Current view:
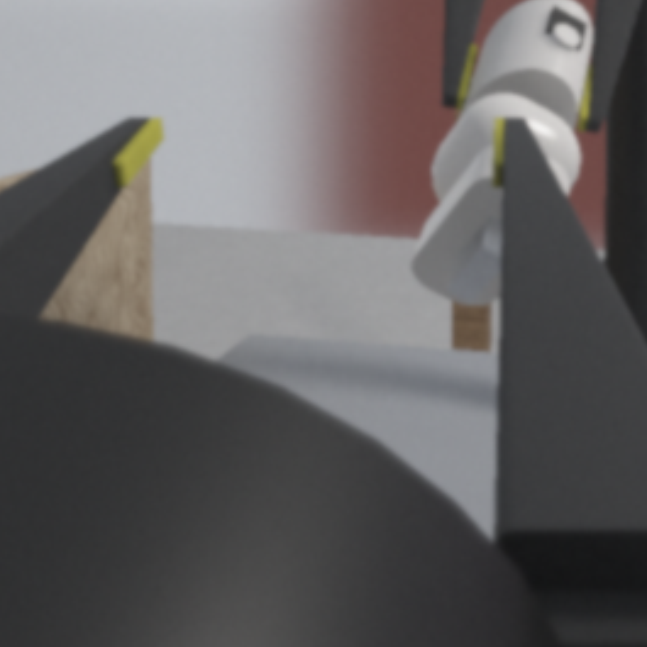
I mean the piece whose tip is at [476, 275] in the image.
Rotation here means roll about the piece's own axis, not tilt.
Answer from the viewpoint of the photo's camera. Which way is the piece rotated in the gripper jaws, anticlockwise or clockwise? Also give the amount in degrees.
clockwise, 21°
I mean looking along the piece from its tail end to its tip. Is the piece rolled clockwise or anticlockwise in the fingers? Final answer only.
anticlockwise
